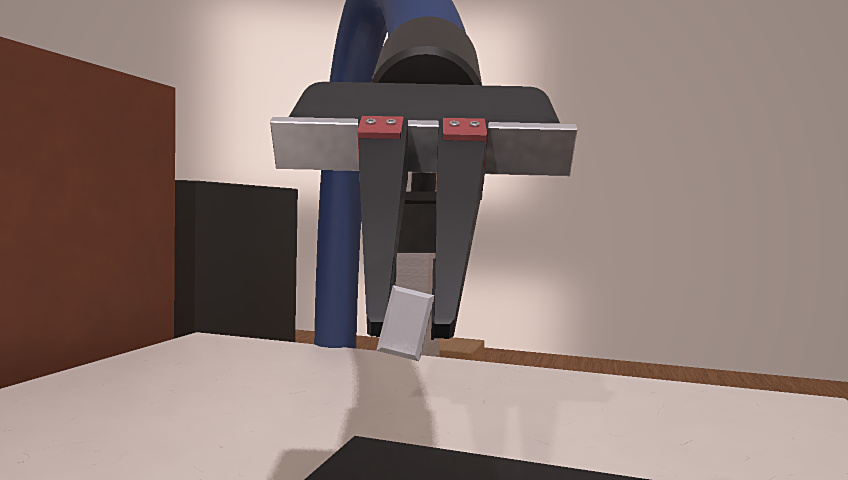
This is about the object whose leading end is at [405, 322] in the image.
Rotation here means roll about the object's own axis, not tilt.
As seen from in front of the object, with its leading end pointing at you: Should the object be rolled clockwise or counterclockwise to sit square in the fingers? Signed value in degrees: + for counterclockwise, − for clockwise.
12
